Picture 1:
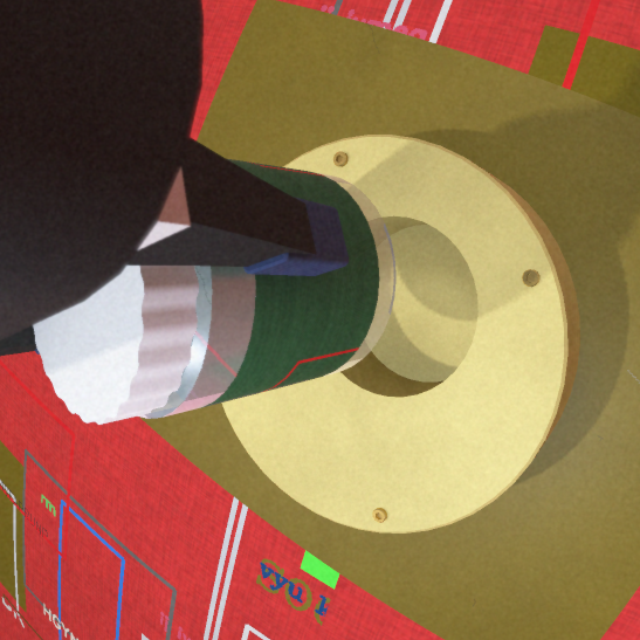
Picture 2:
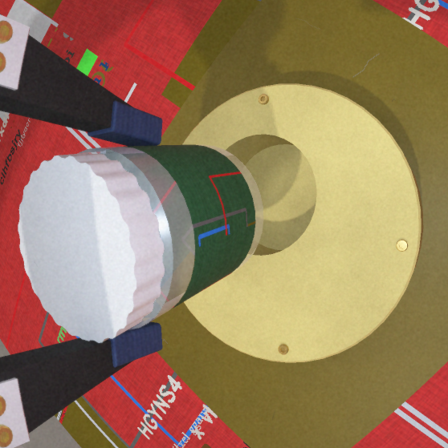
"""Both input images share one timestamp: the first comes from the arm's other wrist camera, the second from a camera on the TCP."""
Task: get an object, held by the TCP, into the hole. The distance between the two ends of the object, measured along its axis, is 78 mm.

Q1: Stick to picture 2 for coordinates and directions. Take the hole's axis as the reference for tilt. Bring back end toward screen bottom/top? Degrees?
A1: Toward screen top, 9°
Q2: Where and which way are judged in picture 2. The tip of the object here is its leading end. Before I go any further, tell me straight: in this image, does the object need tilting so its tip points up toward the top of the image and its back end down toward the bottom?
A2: No
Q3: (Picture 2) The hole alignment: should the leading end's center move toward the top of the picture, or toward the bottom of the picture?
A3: up
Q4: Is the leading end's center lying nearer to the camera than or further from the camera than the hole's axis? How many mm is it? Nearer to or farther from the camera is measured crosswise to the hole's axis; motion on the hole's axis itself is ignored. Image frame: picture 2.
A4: further, 12.6 mm
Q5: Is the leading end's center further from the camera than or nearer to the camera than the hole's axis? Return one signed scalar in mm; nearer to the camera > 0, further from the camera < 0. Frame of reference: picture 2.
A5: -12.6
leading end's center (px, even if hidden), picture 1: [316, 274]
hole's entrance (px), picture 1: [390, 307]
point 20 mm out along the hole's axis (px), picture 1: [362, 310]
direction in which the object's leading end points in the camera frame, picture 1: [0.48, -0.05, 0.88]
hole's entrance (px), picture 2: [258, 194]
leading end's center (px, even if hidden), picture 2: [205, 211]
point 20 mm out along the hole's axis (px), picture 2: [239, 192]
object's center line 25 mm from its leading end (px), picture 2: [171, 221]
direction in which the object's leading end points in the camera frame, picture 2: [0.30, -0.20, 0.93]
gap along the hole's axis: 27.3 mm
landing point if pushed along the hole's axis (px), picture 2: [234, 211]
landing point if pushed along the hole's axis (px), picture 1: [359, 274]
